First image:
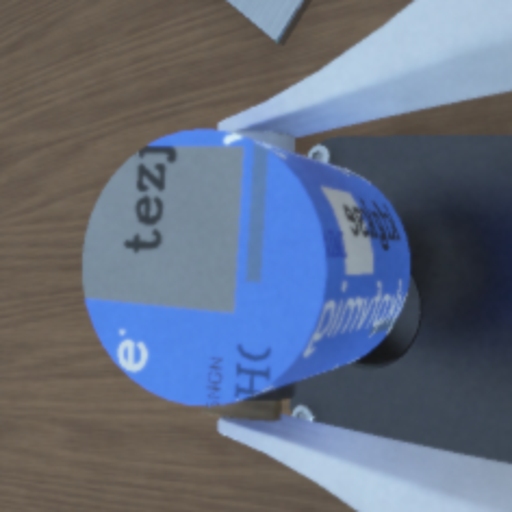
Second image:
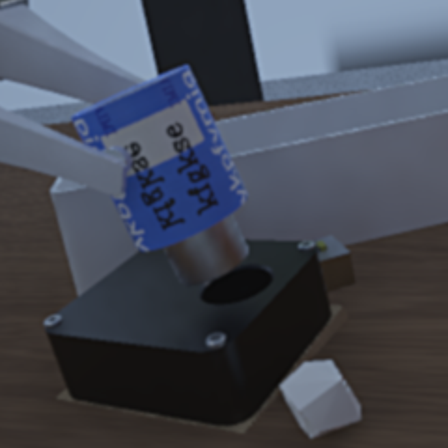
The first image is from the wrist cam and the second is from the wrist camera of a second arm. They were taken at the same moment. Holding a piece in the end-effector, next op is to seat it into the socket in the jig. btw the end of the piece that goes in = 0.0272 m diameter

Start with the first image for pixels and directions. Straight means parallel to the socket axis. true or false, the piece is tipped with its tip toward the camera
false
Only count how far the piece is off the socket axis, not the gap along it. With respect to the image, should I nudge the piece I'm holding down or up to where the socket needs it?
down
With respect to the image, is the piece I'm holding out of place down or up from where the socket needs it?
up
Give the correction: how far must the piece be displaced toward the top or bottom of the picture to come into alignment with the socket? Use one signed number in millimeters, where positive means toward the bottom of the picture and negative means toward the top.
+9.8 mm
